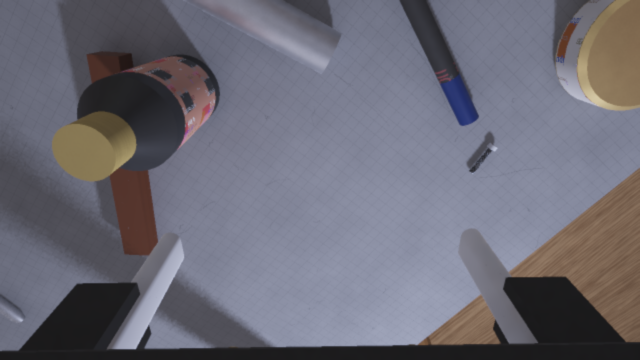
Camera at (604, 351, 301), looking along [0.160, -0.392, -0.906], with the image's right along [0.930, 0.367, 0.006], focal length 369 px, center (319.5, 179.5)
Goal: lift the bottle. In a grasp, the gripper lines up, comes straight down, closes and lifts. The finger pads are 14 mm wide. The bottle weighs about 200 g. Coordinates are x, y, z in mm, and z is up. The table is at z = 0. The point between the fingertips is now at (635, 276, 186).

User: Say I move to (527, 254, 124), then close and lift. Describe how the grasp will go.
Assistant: It's held firmly, and lifts cleanly.
